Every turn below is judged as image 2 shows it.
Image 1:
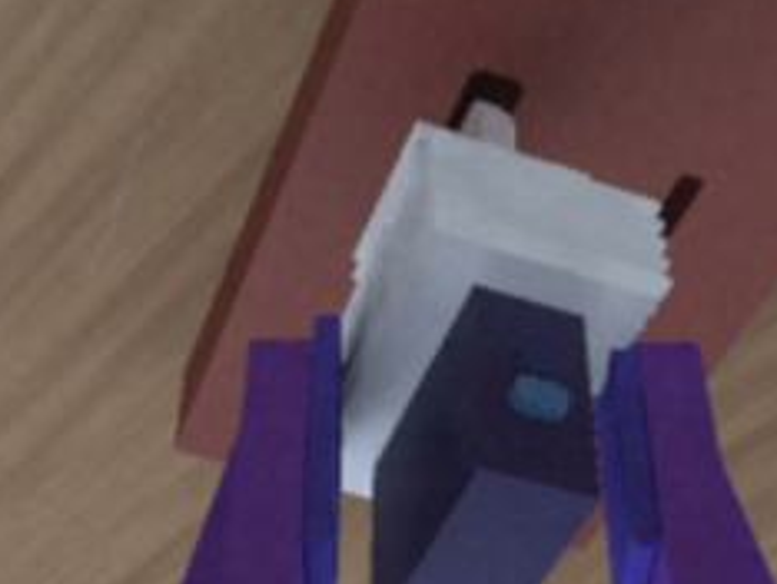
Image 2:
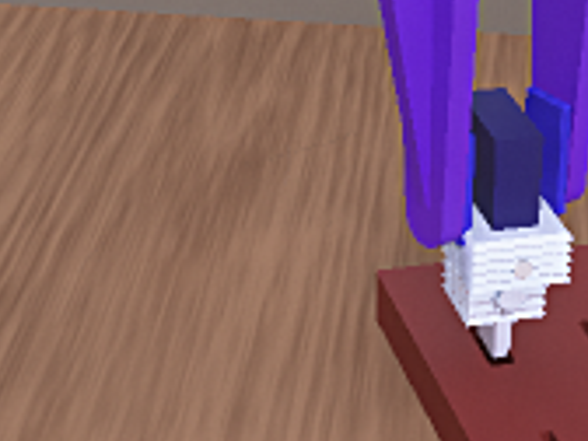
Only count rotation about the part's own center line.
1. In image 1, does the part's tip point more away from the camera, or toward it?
away
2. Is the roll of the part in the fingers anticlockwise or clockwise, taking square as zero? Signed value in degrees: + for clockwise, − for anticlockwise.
20
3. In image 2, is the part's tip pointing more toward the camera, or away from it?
away
